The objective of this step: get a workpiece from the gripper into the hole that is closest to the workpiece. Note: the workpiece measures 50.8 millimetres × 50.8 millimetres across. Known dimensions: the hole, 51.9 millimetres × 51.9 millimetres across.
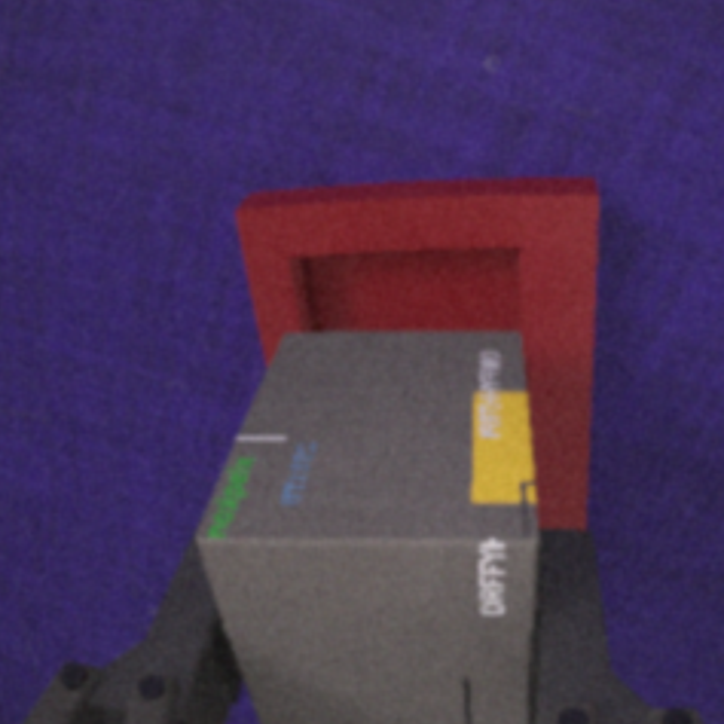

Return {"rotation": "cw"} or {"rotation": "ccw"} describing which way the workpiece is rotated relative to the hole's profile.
{"rotation": "cw"}

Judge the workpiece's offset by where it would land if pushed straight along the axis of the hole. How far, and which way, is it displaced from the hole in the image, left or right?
2 mm right

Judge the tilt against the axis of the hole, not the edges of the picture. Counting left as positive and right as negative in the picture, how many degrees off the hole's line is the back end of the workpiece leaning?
-2°

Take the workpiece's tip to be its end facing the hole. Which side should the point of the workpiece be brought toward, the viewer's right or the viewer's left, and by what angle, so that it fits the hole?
The viewer's right, 2°

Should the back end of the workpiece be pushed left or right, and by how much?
Left, 2°

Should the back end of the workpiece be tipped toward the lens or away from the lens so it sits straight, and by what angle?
Away from the lens, 3°

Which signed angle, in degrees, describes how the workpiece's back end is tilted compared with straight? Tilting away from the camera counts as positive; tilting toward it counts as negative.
-3°

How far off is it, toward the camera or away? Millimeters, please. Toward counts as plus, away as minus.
-7 mm

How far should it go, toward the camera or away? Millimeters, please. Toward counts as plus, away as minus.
+7 mm
